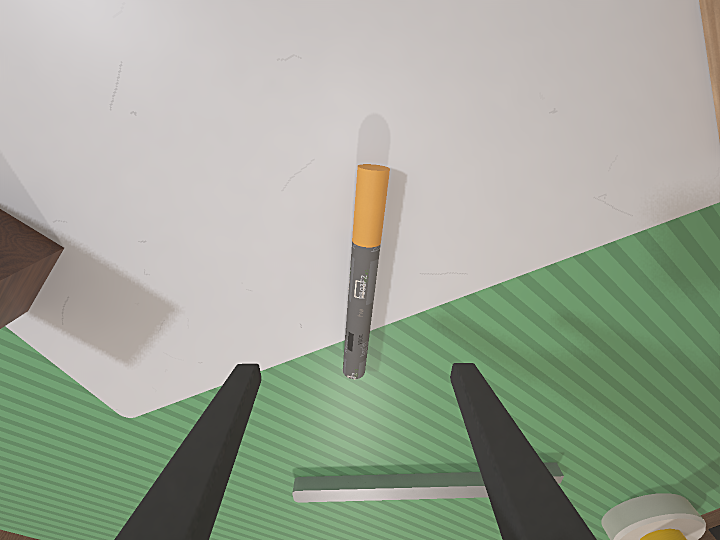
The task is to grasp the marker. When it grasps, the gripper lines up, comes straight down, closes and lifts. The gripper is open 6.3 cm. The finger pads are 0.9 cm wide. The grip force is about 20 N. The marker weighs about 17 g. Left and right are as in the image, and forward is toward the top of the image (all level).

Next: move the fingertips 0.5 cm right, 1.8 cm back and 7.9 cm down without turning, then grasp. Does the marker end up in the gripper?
No.

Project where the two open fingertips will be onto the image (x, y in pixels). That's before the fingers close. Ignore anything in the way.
(310, 289) and (419, 289)

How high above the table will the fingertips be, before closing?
1.5 cm
